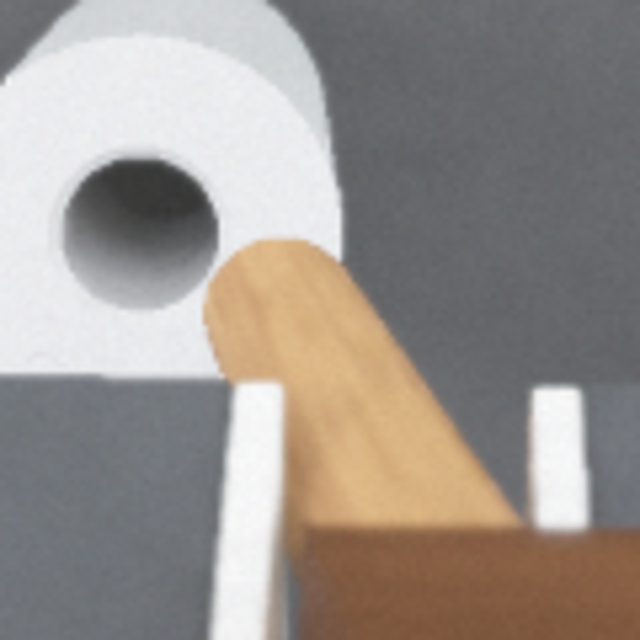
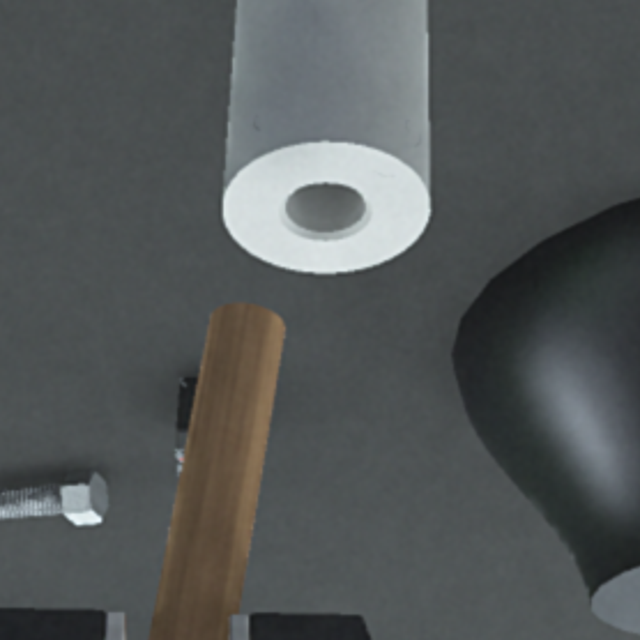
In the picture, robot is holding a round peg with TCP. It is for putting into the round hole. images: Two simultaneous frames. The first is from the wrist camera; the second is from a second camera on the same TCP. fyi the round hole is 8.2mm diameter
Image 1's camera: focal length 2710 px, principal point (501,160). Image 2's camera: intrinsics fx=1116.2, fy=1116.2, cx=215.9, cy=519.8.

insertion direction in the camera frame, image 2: [0.06, -0.93, 0.37]
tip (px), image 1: (280,312)
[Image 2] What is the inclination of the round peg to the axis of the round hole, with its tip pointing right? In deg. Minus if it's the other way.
6
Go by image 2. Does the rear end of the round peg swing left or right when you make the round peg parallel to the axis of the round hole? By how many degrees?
right, 6°
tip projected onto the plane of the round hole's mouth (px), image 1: (280,258)
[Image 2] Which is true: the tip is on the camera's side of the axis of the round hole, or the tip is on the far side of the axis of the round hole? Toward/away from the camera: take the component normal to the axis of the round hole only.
camera's side
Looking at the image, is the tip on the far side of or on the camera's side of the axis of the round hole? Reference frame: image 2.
camera's side
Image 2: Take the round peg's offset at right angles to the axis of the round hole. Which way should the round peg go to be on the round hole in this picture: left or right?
right
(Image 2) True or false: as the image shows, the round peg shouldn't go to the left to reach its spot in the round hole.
True
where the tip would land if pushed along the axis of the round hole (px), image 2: (254,200)
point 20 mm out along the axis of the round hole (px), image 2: (320,386)
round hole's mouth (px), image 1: (139,236)
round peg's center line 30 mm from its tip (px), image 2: (194,620)
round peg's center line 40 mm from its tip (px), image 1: (406,554)
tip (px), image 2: (247,324)
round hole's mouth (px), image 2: (325,212)
